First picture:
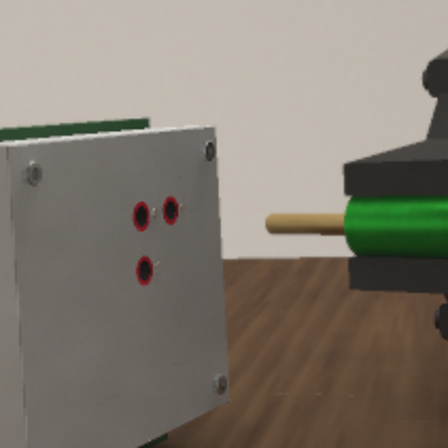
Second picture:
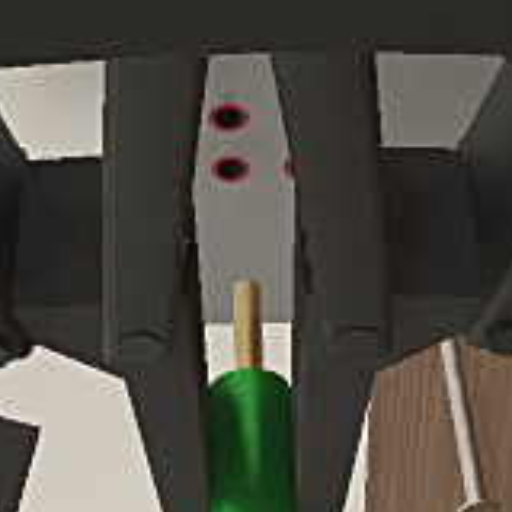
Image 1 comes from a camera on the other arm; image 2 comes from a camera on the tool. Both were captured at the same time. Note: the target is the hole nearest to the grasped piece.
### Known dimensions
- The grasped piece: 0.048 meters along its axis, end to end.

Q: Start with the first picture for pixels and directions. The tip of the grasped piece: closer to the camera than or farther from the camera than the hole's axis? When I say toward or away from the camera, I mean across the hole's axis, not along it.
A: farther
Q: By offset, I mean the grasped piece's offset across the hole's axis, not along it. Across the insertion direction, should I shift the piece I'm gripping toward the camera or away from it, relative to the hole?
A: I should shift it toward the camera.
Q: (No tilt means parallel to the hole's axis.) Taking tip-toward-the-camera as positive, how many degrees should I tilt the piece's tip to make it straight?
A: 3 degrees
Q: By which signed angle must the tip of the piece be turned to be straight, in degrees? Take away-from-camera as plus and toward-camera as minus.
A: -3°
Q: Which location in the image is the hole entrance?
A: (141, 216)
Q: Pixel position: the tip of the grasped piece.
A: (269, 224)
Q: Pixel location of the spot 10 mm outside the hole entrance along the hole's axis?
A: (183, 216)
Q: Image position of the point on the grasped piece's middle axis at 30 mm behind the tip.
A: (422, 224)
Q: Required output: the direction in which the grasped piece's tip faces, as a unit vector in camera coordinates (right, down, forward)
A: [-0.76, 0.01, 0.66]
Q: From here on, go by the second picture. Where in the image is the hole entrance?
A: (230, 169)
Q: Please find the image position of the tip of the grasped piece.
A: (246, 285)
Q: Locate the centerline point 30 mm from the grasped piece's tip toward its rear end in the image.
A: (252, 466)
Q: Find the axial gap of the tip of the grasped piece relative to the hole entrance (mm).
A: 27.0 mm
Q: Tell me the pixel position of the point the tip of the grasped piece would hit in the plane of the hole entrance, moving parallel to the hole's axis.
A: (240, 155)
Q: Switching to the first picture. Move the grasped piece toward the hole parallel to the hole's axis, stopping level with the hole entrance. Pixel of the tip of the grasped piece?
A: (149, 222)
